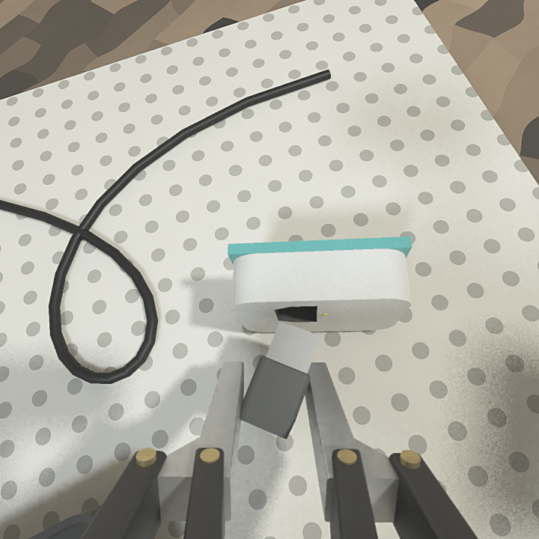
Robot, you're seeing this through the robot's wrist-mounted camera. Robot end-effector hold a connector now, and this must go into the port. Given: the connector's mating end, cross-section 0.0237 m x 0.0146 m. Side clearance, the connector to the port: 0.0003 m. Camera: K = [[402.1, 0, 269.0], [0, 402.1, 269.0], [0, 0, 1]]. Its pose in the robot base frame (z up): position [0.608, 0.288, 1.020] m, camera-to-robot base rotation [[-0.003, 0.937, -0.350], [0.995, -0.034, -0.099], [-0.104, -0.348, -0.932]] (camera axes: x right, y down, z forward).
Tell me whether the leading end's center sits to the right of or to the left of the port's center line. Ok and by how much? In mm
0 mm
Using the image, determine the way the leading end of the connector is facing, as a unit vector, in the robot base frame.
[-0.93, 0.37, -0.01]
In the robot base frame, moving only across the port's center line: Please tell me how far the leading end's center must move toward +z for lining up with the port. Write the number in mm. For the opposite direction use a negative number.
-2
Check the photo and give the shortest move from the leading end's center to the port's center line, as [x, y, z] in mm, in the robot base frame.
[0.0, -0.3, -1.6]
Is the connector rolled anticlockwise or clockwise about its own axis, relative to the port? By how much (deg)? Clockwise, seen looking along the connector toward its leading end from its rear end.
7 degrees clockwise
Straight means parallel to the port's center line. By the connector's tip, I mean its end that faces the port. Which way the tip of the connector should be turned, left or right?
It should be turned to the left.
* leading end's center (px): (297, 333)
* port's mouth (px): (296, 315)
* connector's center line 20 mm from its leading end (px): (277, 386)
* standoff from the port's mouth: 7 mm
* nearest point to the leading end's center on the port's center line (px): (297, 334)
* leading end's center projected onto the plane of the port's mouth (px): (297, 313)
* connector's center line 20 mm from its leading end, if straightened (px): (299, 391)
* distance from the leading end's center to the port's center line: 2 mm
